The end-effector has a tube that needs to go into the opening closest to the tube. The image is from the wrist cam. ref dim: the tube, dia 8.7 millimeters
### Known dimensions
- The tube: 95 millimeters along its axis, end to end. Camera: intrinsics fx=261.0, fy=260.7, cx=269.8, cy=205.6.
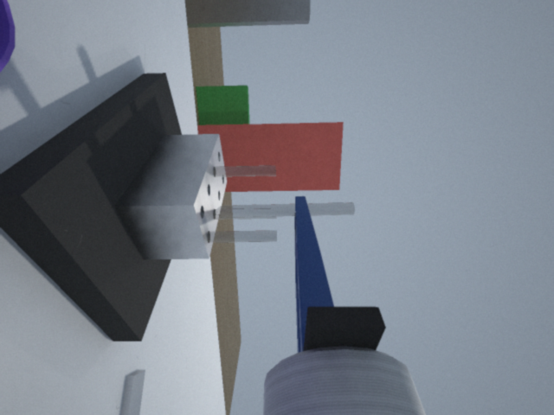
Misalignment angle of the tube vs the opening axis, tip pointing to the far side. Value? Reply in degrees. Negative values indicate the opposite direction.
-0.5
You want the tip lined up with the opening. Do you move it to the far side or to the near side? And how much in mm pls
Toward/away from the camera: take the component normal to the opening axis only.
Hard to tell from this view: probably between 8 mm to the near side and 3 mm to the far side. I'd look again from closer, or from another side.
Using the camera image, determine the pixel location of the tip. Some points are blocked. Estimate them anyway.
[217, 211]
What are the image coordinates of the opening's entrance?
[202, 212]
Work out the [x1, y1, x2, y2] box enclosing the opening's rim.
[200, 205, 204, 218]
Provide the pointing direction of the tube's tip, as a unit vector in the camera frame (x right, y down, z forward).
[-1.00, 0.02, 0.01]
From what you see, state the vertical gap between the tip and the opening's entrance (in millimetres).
11
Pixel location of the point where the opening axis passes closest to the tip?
[217, 211]
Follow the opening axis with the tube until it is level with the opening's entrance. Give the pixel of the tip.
[202, 211]
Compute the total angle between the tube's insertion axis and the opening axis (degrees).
0.6
